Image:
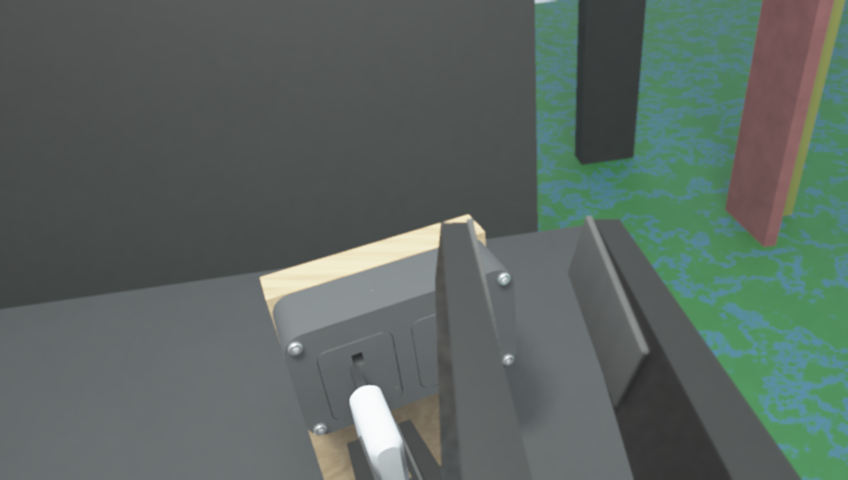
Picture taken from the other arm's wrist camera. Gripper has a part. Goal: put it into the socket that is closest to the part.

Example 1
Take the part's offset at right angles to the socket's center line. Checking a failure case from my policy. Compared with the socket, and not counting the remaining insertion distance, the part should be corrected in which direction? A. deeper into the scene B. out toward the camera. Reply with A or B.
B
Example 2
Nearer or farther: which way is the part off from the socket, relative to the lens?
Farther
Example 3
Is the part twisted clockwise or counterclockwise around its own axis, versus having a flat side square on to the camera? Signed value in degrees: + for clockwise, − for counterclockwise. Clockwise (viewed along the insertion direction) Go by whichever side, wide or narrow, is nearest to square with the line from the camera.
5
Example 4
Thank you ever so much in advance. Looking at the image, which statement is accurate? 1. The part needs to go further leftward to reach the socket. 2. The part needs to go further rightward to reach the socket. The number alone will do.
2
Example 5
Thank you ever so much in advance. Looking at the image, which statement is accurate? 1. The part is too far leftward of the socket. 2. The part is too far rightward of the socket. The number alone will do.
1
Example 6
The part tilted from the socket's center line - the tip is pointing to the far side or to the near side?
Near side
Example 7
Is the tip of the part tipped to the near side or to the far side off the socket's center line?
Near side
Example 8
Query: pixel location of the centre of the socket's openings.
(362, 377)
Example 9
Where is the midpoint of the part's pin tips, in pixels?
(357, 385)
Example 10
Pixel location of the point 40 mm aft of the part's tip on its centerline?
(386, 458)
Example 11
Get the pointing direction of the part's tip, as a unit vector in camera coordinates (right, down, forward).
[-0.37, -0.56, 0.74]
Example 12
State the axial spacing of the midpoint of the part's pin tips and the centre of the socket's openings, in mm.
1.8 mm
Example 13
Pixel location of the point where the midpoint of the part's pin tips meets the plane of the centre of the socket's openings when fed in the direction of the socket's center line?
(356, 382)
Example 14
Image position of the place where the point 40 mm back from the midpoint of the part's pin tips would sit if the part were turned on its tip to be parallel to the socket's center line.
(384, 451)
